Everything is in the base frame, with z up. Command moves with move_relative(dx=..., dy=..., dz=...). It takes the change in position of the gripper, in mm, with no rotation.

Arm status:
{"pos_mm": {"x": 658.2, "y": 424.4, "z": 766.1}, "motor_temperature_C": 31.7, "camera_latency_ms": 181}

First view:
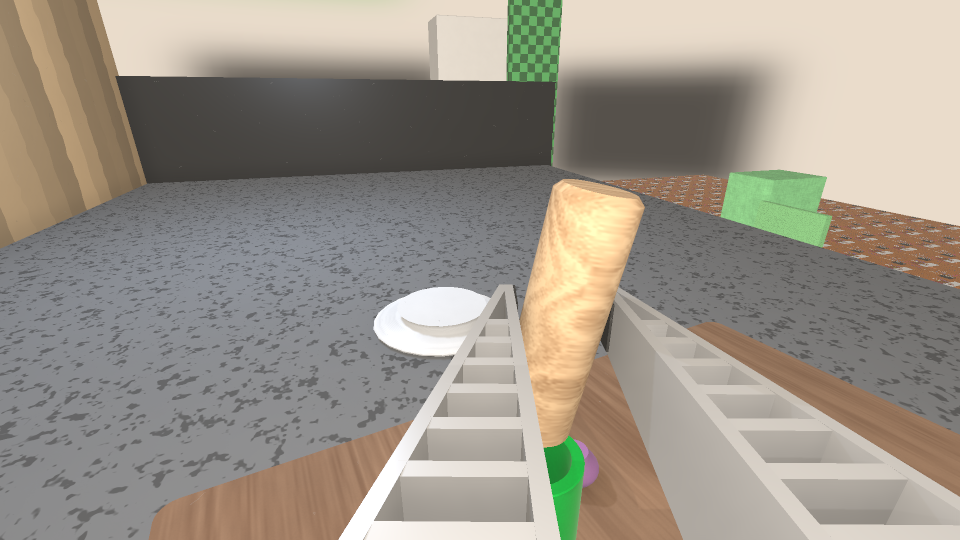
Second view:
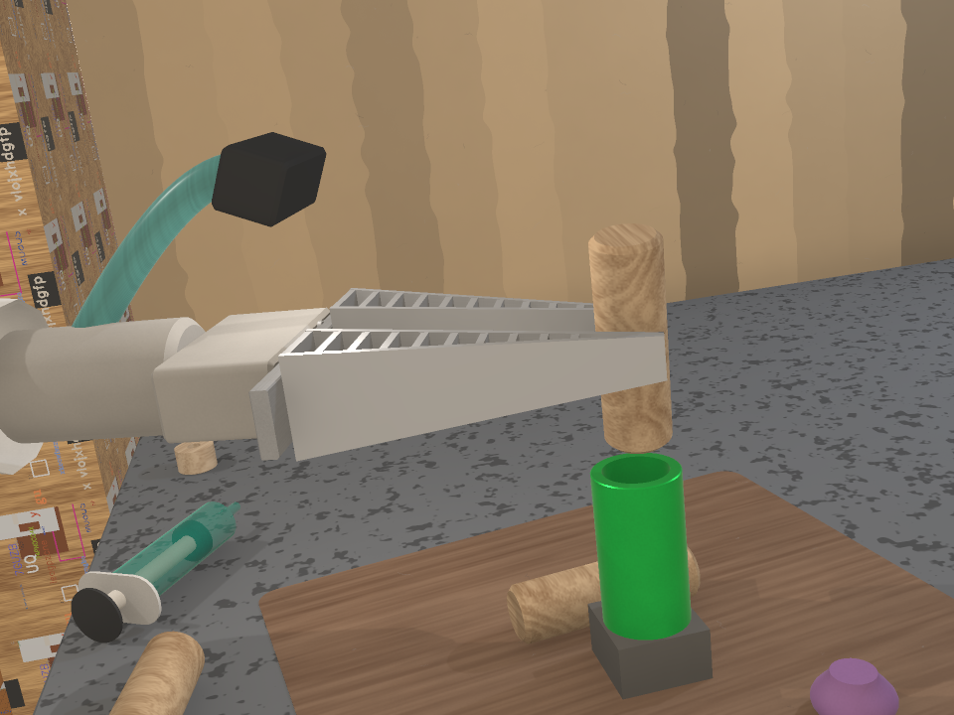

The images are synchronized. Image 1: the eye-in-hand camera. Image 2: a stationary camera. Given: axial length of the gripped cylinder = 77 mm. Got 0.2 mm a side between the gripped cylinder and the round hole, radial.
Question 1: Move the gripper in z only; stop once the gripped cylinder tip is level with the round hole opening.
move_relative(dx=0.0, dy=0.0, dz=-11.2)
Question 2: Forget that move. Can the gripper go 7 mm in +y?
move_relative(dx=0.0, dy=7.0, dz=0.0)
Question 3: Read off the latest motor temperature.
31.7 C
